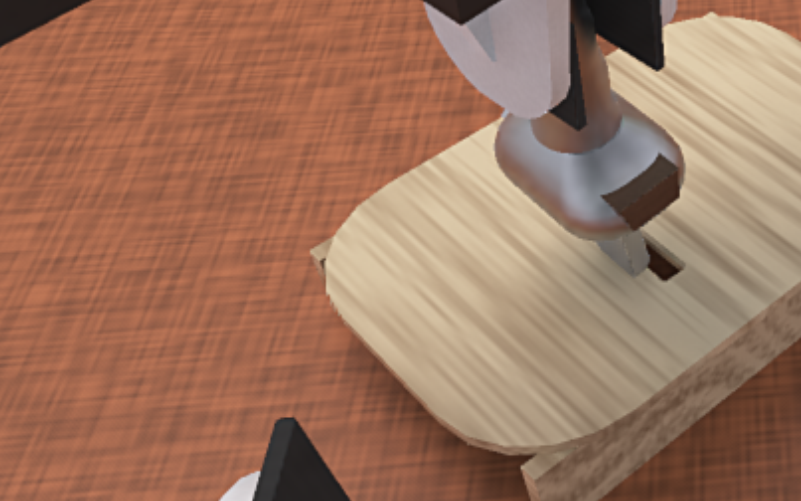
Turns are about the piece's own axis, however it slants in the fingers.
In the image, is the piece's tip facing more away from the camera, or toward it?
away

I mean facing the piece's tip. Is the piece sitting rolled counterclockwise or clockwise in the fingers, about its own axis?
counterclockwise
